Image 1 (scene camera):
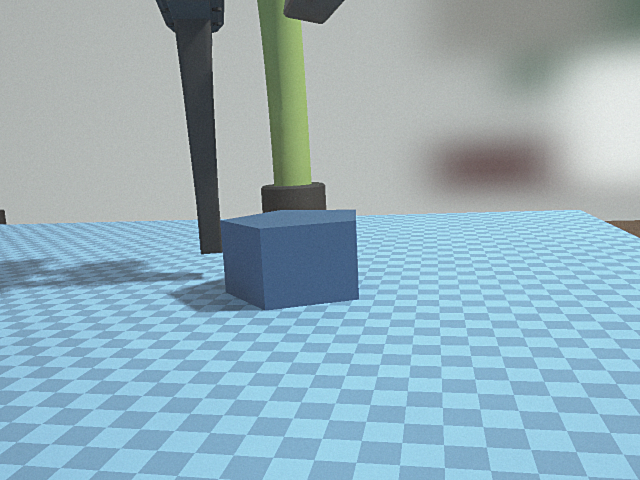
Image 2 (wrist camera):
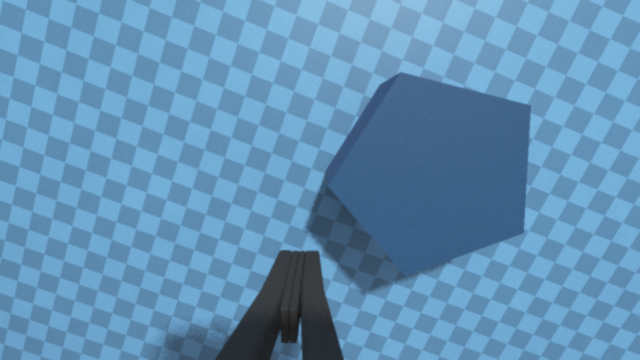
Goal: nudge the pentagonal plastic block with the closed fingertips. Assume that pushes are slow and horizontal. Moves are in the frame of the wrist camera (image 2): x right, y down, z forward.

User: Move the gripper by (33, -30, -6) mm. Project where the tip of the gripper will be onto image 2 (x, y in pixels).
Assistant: (376, 195)

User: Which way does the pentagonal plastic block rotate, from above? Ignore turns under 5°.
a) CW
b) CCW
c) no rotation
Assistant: c

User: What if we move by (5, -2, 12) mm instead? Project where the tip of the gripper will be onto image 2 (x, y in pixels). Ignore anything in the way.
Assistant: (310, 253)
